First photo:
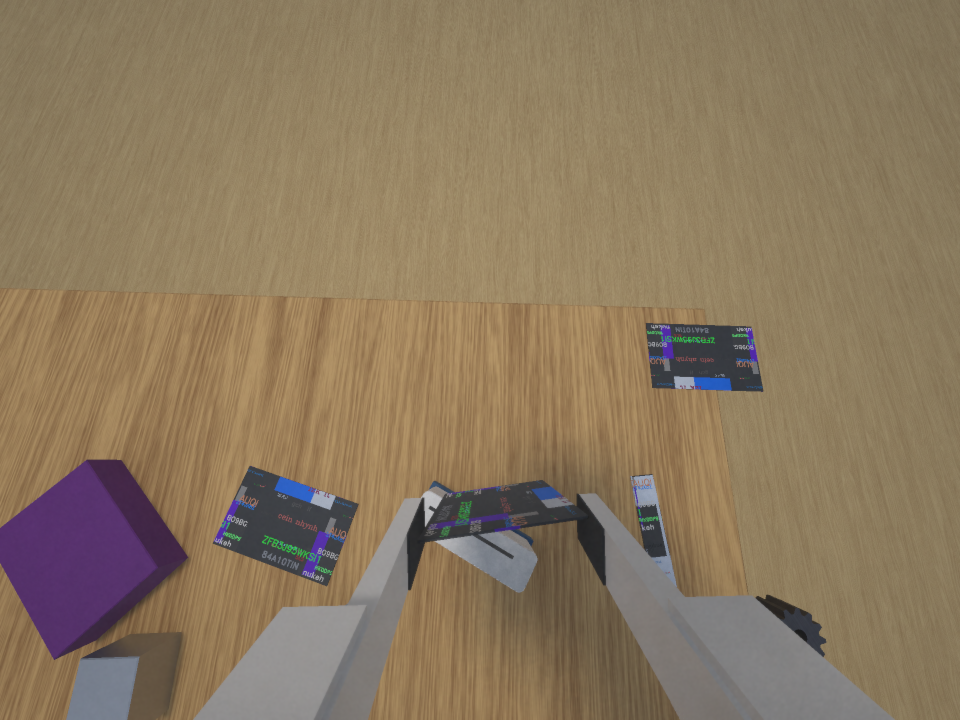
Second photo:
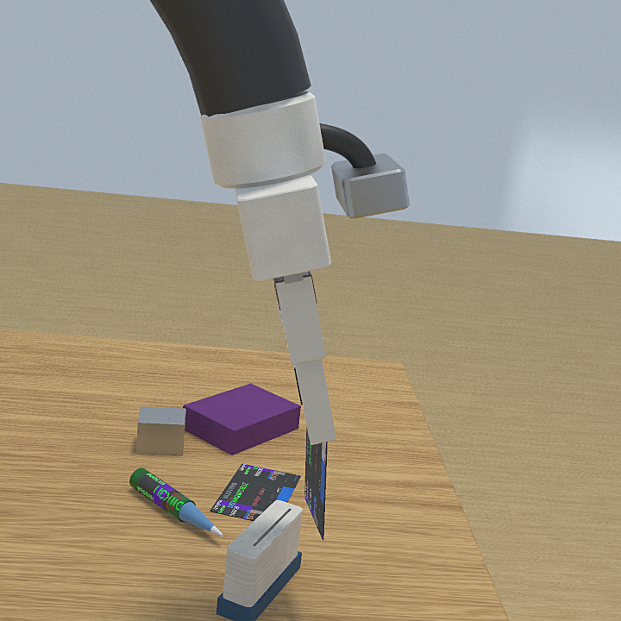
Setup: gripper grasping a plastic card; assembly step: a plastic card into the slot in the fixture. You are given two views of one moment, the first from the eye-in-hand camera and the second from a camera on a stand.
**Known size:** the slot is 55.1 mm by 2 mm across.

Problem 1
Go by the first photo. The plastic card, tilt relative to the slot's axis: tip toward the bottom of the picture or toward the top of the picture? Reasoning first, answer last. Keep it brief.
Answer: Tip at (494, 487)
50 mm back along its center line: (498, 506)
If it were straight, that would be at (498, 496)
The difference has a component of 9.9 px toward the bottom of the picture
At about 2.6 px/mm, that's 9.9 / 2.6 = 3.8 mm
Its back end leans asin(3.8 / 50) = 4° that way, so its tip points toward the top of the picture
Final answer: Up

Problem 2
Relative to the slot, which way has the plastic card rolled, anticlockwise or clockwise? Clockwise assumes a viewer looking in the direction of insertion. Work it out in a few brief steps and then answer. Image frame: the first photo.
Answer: Across its tip, its midline runs from (447, 494) to (540, 481)
Matched to the slot, that would run from (453, 464) to (535, 511)
So it's rolled about 37° anticlockwise
Final answer: Anticlockwise

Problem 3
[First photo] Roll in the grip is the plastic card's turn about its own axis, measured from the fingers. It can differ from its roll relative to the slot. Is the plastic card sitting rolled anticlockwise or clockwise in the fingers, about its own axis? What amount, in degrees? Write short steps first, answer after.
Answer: Across its tip, its midline runs from (447, 494) to (540, 481)
Square in the fingers, that would run from (447, 488) to (540, 486)
So it's rolled about 6° anticlockwise
Final answer: 6 degrees anticlockwise

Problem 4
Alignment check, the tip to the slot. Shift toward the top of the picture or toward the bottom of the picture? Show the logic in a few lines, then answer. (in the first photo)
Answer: Tip at (494, 487), slot at (470, 531)
Gap along the axis ≈ 15.8 mm
Pushed straight in, it lands at (492, 485)
Its miss has a component of 46.2 px toward the top of the picture
Scale that way ≈ 1.85 px/mm
Offset = 46.2 / 1.85 = 25.0 mm
Final answer: Down

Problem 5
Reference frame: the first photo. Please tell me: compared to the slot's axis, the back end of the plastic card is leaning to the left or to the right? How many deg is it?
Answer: 0 degrees

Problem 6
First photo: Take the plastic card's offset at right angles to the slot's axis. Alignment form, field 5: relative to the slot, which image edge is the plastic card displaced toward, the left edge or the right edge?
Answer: Right edge

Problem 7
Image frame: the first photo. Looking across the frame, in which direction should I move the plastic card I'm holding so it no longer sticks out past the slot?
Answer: To the left.
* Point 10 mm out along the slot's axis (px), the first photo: (470, 535)
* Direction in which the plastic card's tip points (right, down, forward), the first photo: [0.00, 0.20, 0.98]
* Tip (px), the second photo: (313, 518)
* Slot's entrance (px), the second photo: (272, 526)
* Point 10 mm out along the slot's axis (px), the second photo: (274, 513)
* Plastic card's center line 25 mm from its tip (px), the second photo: (314, 484)
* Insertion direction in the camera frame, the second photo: [-0.11, 0.95, 0.30]
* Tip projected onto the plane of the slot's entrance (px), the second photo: (311, 539)
